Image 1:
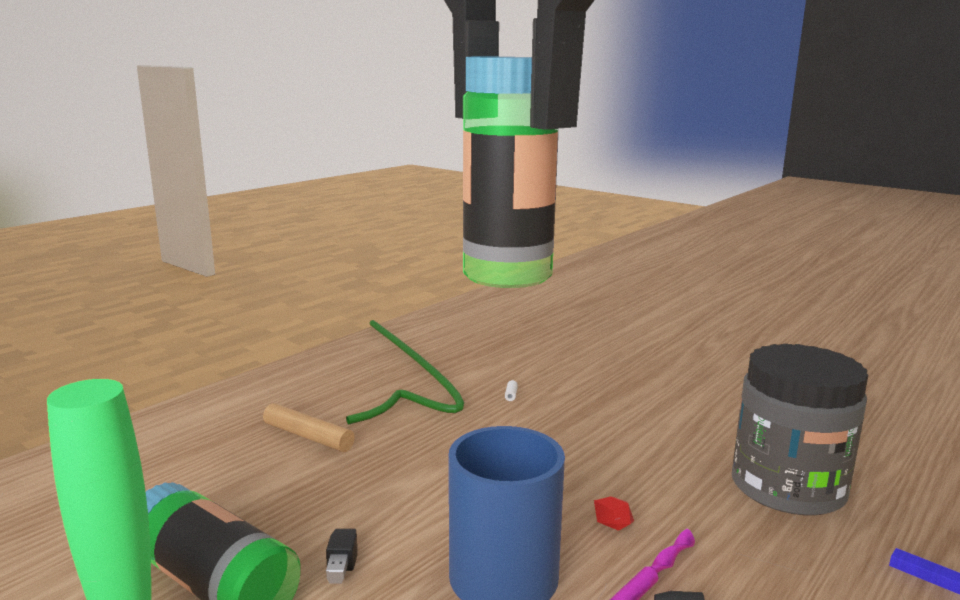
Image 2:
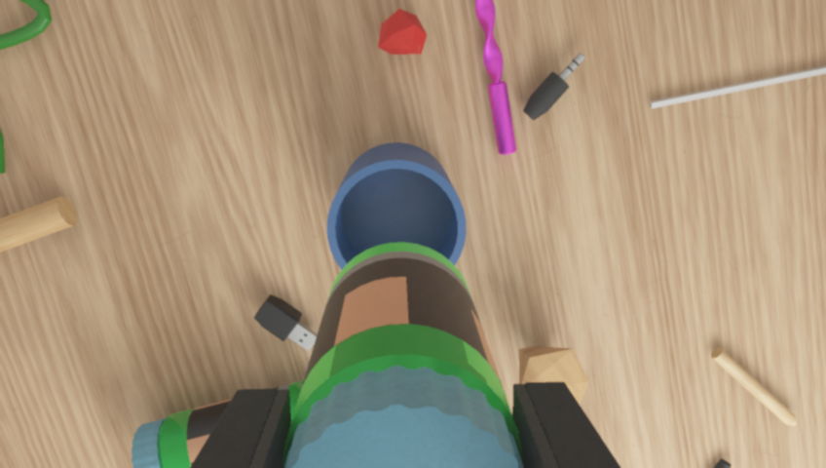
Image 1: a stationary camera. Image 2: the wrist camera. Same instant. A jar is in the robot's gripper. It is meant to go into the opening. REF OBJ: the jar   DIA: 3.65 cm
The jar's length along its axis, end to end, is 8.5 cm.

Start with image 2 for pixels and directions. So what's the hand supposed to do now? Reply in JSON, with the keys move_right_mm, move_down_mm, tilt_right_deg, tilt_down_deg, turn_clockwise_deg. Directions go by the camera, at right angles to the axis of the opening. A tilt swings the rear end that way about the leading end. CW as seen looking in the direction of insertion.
{"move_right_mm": -0.7, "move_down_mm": -2.2, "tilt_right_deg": 0, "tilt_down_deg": 0, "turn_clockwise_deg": 0}
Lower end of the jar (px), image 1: [507, 276]
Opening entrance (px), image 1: [506, 453]
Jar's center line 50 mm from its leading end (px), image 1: [510, 152]
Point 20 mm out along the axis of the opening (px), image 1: [507, 413]
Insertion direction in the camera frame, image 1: [-0.01, 0.95, 0.32]
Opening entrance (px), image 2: [396, 229]
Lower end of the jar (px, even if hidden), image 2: [399, 310]
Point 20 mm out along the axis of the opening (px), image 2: [396, 242]
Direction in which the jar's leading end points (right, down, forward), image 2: [-0.03, -0.23, 0.97]
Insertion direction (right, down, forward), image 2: [-0.02, -0.23, 0.97]
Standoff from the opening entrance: 0.0831 m
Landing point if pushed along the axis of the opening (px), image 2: [398, 235]
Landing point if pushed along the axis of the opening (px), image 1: [503, 455]
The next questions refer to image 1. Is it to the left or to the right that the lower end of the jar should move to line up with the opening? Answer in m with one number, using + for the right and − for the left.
+0.0012
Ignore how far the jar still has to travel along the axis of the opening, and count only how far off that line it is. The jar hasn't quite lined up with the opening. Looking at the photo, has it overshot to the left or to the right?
It has overshot to the left.
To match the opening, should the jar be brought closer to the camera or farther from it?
Farther
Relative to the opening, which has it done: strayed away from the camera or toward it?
toward
